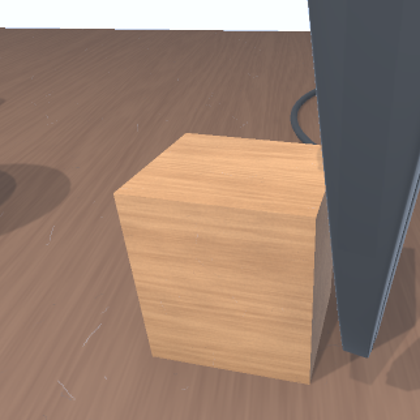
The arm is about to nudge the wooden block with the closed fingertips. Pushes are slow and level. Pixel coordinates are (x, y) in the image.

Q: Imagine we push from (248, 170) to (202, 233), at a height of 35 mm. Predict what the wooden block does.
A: It slides, and turns counterclockwise by about 30° (seen from above).
